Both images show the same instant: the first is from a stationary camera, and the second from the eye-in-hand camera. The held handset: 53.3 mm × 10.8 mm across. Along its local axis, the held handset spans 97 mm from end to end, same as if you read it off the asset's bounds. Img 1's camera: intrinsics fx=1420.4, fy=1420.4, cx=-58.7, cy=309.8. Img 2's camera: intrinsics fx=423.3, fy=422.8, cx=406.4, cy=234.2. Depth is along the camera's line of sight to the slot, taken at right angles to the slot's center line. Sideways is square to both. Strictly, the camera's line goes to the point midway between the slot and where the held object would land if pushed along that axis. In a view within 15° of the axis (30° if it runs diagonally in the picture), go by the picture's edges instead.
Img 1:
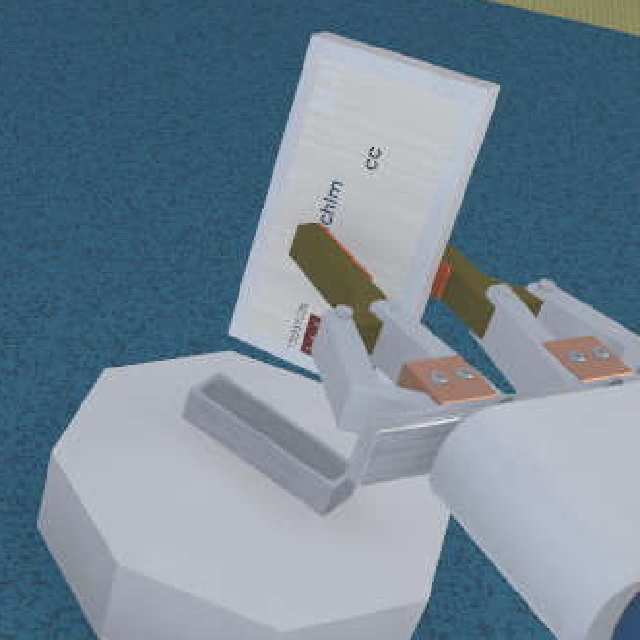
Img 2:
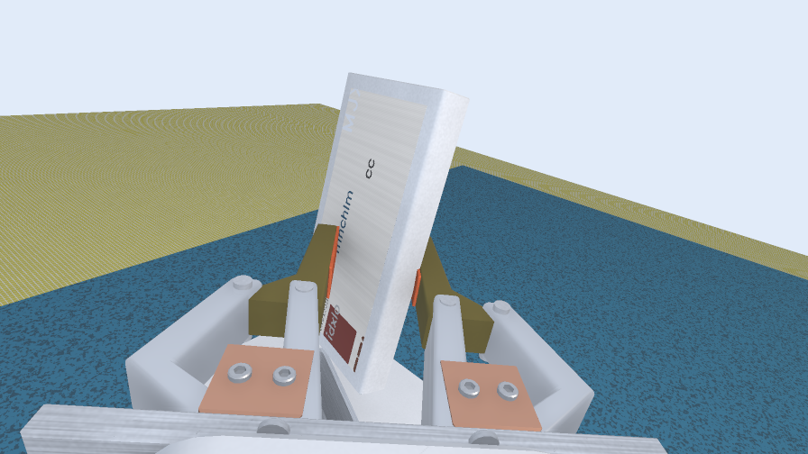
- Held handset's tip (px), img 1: [309, 363]
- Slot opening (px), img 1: [274, 427]
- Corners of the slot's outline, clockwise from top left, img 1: [198, 390], [220, 377], [353, 467], [332, 482]
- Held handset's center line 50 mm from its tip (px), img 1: [355, 214]
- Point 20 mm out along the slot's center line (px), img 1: [289, 380]
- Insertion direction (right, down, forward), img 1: [-0.11, 0.80, 0.59]
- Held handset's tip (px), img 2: [335, 347]
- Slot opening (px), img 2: [327, 396]
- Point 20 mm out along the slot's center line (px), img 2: [331, 359]
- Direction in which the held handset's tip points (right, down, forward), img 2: [-0.26, 0.93, 0.26]
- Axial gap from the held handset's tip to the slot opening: 0.030 m
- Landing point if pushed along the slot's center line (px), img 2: [329, 405]
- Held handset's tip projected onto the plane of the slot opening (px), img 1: [284, 436]
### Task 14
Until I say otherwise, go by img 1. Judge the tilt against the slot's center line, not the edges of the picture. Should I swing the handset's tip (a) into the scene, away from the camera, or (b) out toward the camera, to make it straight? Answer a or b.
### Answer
a
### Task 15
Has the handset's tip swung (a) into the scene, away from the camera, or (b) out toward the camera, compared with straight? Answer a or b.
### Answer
b
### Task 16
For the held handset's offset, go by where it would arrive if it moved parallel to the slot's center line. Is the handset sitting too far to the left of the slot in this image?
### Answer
No
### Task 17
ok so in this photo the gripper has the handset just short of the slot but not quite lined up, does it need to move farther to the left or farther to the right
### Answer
farther to the left
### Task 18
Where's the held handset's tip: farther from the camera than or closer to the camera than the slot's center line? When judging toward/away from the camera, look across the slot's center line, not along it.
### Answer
Closer
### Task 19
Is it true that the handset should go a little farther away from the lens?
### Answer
Yes
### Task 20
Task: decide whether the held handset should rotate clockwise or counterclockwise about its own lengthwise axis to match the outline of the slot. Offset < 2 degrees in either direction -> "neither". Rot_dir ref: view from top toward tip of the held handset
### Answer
Clockwise
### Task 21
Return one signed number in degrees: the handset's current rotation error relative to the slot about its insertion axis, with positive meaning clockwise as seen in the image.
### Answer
-8
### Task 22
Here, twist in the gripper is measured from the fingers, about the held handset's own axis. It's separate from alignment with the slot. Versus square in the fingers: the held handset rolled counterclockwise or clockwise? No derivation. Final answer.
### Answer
Counterclockwise
